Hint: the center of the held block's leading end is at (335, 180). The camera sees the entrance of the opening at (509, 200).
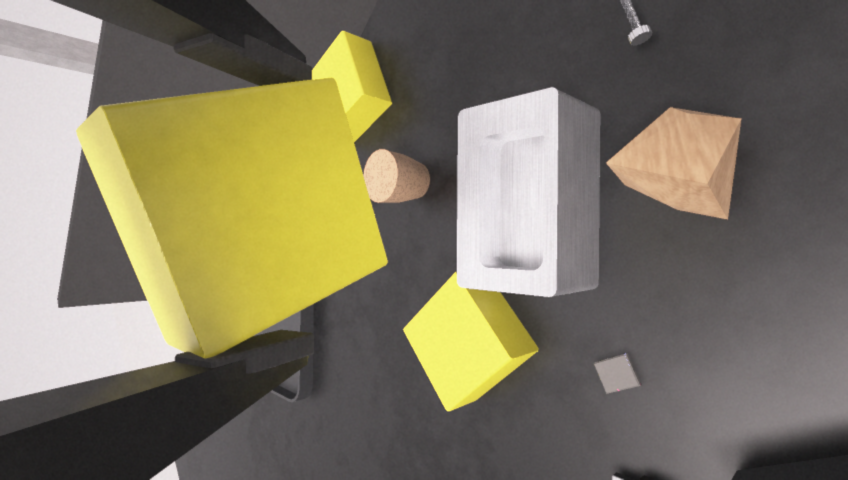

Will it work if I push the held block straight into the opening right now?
Not yet. Swing the held block's rear end 19.6° toward the top of the picture and 3.8° further from the camera, pivoting on its leading end. Then guide it straight in.

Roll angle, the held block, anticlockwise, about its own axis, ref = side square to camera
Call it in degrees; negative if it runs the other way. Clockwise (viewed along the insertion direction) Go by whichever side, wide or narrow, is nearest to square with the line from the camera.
-4.4
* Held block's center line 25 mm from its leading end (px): (265, 202)
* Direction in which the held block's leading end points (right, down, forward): [0.65, -0.34, 0.68]
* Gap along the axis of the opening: 98 mm
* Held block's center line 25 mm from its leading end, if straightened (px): (259, 171)
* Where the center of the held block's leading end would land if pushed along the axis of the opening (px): (510, 199)
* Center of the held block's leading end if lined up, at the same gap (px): (334, 181)
